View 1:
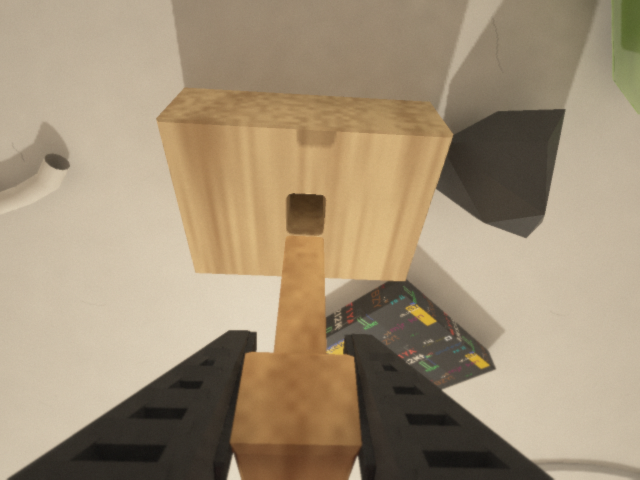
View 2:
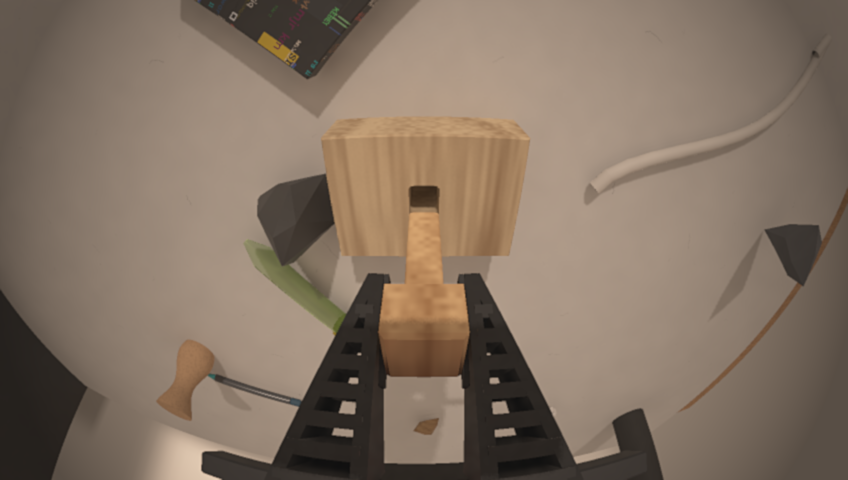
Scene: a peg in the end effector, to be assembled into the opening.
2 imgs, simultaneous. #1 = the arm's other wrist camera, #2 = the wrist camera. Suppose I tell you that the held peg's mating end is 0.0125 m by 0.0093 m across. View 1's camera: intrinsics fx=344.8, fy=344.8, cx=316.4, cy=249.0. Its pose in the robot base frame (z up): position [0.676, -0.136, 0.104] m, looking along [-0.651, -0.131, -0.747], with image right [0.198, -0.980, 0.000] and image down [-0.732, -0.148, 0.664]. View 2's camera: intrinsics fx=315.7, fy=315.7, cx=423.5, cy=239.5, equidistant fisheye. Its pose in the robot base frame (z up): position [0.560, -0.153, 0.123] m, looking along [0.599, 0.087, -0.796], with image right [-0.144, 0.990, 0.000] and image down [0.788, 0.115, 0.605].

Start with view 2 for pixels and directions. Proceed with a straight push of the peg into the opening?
Yes. It's lined up and straight, so push it straight in.
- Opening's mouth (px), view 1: (305, 215)
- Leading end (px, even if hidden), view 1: (304, 253)
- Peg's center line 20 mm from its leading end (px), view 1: (301, 316)
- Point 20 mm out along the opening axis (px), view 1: (303, 263)
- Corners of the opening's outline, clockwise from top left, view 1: (286, 193), (326, 195), (323, 235), (286, 233)
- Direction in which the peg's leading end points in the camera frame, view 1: [0.00, -0.66, 0.75]
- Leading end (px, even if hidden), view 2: (424, 227)
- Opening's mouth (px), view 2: (423, 203)
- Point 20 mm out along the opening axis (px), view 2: (423, 235)
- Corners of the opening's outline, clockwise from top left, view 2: (408, 186), (439, 186), (438, 219), (409, 219)
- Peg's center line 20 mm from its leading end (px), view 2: (424, 269)
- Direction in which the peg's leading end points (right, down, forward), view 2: [0.00, -0.60, 0.80]
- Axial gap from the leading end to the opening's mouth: 15.8 mm
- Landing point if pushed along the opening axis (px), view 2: (424, 202)
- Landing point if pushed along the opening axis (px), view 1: (305, 216)
